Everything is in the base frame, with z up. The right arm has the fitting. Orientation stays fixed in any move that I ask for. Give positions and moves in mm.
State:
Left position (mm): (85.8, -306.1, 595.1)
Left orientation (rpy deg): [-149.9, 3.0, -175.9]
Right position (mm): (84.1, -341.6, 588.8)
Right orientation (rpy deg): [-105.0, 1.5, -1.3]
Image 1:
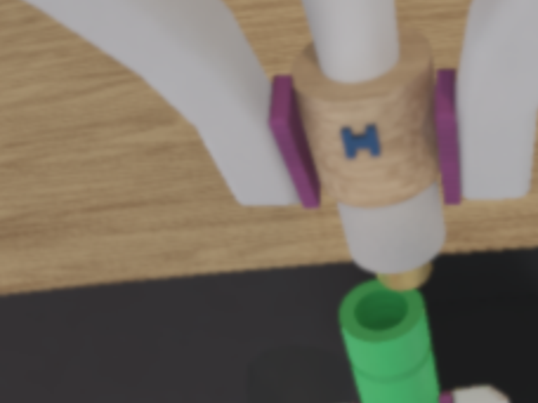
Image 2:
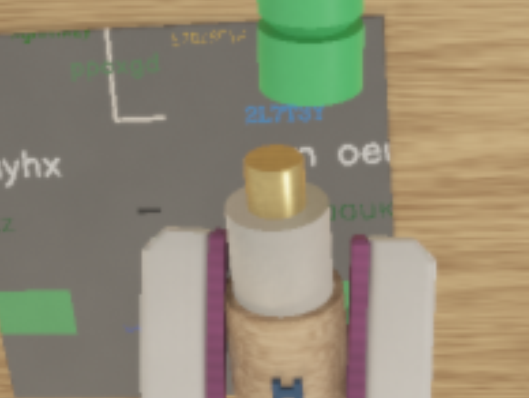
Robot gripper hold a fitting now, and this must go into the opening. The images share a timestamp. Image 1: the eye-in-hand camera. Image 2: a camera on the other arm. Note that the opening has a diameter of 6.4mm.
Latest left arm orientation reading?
[-149.9, 3.0, -175.9]

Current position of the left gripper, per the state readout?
(85.8, -306.1, 595.1)
